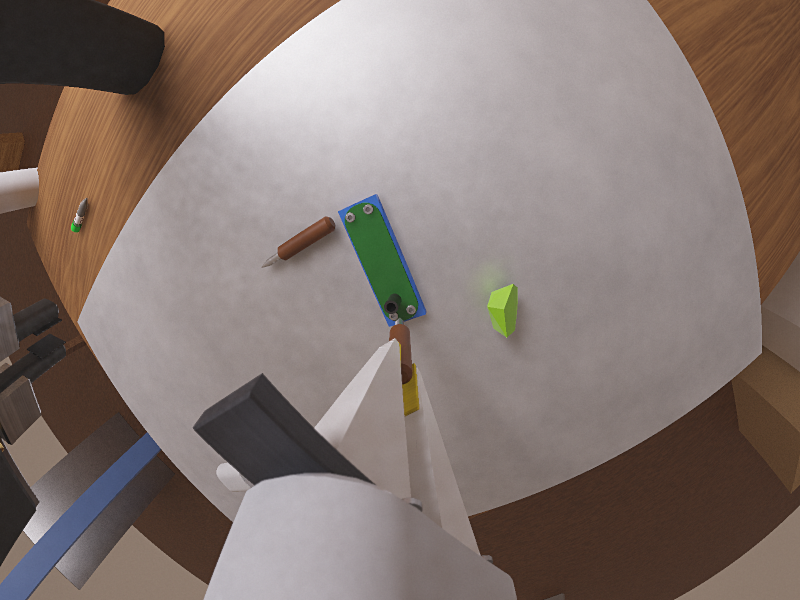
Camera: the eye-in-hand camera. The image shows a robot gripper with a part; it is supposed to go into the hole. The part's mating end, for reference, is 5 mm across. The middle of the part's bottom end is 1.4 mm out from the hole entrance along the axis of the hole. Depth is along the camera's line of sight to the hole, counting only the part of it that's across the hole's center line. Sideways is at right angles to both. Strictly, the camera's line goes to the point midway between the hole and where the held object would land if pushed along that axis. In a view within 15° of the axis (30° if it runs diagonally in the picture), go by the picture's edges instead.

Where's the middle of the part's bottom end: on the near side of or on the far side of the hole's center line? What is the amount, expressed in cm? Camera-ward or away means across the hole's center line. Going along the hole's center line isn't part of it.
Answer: 0.33 cm to the far side
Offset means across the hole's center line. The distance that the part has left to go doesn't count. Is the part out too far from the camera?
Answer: Yes
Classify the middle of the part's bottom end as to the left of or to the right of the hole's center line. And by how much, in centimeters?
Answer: 0.72 cm right
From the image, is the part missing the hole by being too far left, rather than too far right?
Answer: No
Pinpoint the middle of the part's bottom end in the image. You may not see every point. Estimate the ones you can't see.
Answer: (399,318)
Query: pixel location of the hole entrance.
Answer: (391,307)
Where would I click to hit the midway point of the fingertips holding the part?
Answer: (399,358)
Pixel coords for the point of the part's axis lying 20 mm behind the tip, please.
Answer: (399,333)
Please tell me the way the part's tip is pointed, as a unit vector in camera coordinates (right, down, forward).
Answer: [0.00, -0.34, 0.94]
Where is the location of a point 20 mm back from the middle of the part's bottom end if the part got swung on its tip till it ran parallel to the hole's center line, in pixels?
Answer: (394,331)
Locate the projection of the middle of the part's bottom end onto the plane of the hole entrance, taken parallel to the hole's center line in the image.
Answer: (400,317)
